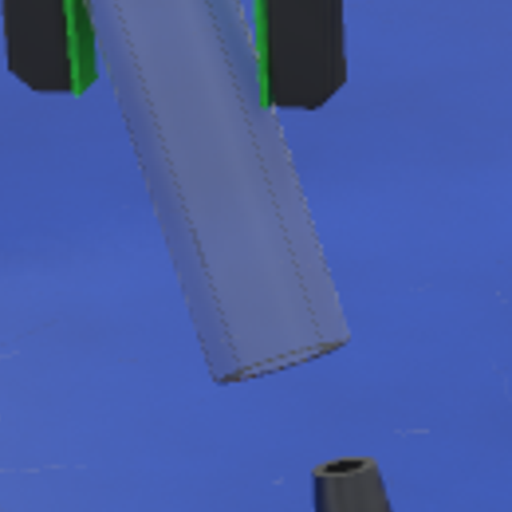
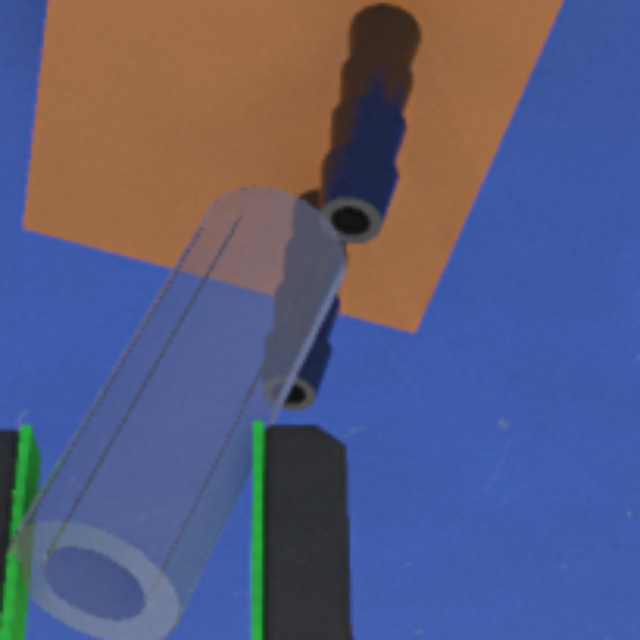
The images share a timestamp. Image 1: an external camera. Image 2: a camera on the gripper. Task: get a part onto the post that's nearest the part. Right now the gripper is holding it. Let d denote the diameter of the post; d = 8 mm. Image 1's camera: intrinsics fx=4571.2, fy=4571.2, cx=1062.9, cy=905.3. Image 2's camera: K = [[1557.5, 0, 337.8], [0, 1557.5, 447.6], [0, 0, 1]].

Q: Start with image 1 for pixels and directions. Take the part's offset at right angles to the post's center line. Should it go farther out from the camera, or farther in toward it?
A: Farther in toward the camera, 6.8 mm.
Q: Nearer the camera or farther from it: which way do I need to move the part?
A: Nearer the camera.
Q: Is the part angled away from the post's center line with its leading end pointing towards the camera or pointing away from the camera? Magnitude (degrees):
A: Towards, 8.9 degrees
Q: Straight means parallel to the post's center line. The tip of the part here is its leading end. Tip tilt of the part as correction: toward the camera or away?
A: As correction, the tip should be tilted 8.9° away from the camera.
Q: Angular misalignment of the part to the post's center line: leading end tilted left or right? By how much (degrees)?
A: Right, 7.3 degrees
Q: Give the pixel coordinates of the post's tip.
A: [344, 466]
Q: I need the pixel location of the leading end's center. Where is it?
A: [282, 361]
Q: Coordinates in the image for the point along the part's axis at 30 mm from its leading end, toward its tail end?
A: [181, 59]
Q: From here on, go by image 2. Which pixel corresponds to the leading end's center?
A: [274, 246]
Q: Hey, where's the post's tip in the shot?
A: [350, 221]
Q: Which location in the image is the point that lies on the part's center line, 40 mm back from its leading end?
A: [100, 570]
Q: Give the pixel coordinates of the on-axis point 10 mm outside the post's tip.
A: [336, 296]
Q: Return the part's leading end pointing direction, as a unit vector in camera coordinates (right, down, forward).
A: [0.30, -0.70, 0.65]
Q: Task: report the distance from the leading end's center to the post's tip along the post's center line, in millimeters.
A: 9.4 mm
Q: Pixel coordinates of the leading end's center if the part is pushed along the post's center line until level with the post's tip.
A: [290, 176]
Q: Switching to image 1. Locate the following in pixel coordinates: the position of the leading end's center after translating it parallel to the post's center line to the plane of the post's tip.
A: [300, 454]
